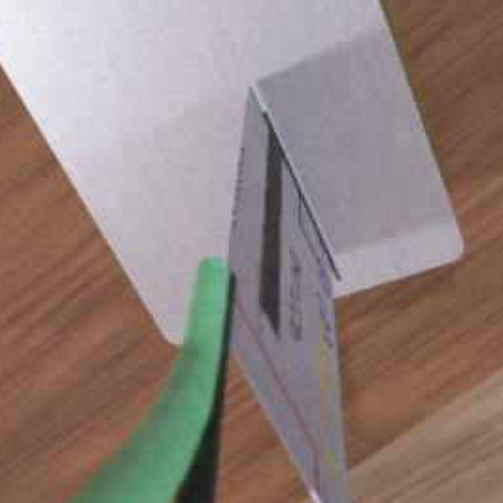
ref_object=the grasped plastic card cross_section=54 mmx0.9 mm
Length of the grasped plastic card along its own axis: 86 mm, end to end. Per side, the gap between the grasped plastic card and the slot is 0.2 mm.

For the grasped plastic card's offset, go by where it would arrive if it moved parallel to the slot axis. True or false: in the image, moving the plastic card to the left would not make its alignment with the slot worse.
False
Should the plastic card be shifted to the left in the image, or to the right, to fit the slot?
It should be shifted to the right.
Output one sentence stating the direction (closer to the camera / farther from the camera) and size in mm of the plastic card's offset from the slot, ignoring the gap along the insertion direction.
The plastic card is 8 mm closer to the camera.
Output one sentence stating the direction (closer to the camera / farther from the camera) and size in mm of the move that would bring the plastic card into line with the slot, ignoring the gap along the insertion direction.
Move it 8 mm farther from the camera.
